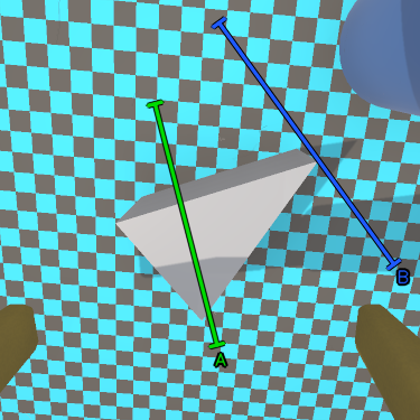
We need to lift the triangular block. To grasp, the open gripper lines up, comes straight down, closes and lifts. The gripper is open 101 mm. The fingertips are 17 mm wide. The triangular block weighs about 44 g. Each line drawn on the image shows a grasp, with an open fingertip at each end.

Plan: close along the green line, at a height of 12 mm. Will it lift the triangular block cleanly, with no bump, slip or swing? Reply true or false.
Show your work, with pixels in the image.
Open fingertips: (155, 103) and (217, 344)
Way in: clear.
The fingers overlap it by 24 mm from their tips.
Width at the pads: 41 mm
Once gripped, the pads press on it head-on.
Weight: about 44 g
Center of mass: (212, 221), 13 mm horizontally from the middle of where it's gripped
The pads can hold that.
Answer: true
